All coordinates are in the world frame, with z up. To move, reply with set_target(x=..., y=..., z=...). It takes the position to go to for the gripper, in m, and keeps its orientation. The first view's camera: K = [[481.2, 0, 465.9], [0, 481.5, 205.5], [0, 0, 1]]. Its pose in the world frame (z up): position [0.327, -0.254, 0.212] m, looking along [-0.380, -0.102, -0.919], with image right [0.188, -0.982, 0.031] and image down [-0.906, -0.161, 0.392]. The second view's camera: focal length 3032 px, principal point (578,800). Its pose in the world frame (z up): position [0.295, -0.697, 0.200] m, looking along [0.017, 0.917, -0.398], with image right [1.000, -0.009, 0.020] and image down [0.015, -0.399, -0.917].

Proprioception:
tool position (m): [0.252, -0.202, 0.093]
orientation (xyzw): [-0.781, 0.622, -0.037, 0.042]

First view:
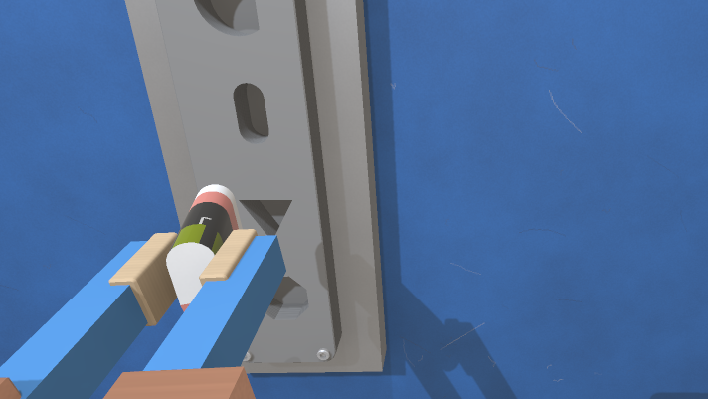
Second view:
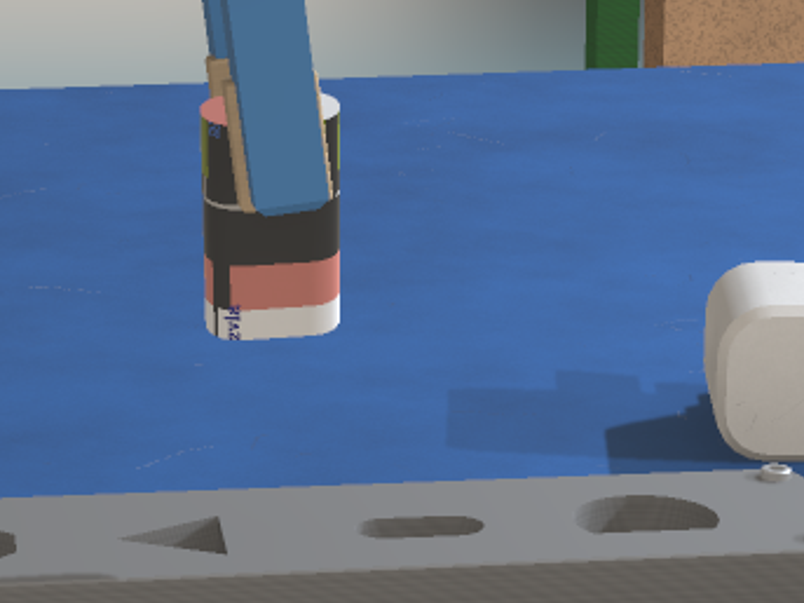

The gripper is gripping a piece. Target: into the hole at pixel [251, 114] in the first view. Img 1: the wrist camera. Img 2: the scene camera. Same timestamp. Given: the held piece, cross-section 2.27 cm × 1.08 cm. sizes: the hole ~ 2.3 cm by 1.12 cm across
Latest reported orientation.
[-0.781, 0.622, -0.037, 0.042]
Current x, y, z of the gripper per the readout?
[0.252, -0.202, 0.093]
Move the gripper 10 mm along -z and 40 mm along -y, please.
set_target(x=0.252, y=-0.242, z=0.083)
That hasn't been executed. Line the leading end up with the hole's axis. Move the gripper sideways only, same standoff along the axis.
set_target(x=0.277, y=-0.197, z=0.093)
